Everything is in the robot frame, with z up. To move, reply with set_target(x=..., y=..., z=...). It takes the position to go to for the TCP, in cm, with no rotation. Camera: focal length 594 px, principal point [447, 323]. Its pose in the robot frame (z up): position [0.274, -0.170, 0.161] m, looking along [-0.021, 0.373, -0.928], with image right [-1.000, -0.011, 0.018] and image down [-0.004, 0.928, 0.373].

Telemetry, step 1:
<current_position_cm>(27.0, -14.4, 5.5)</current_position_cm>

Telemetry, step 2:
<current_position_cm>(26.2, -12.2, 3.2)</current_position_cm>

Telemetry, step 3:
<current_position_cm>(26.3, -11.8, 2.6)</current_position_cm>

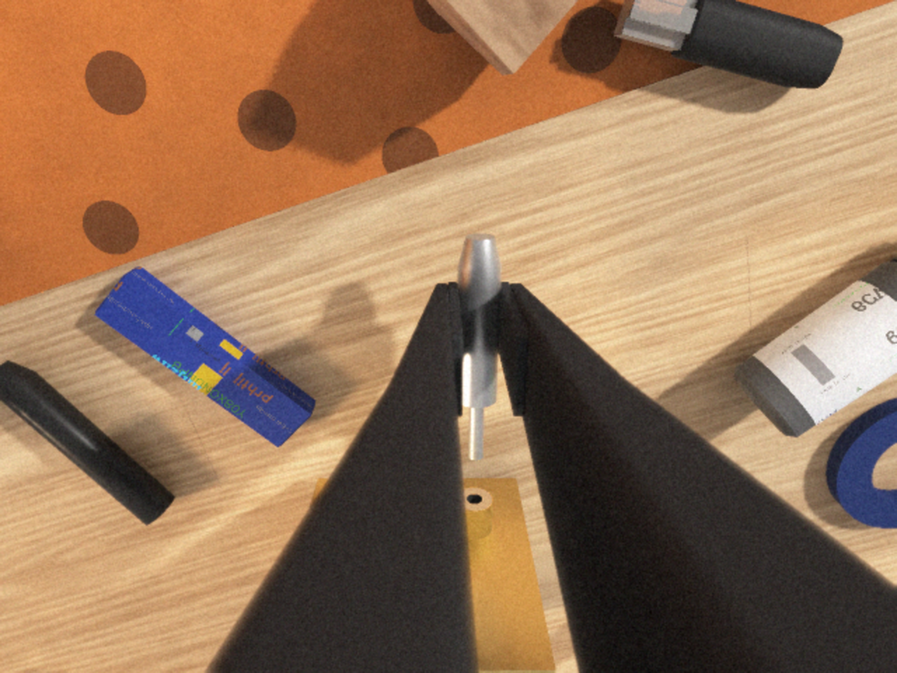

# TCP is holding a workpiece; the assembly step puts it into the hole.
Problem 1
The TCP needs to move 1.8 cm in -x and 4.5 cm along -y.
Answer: set_target(x=24.5, y=-16.3, z=2.6)
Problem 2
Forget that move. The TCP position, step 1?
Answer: (27.0, -14.4, 5.5)
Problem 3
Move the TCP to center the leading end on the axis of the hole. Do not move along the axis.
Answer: set_target(x=26.3, y=-11.8, z=2.6)
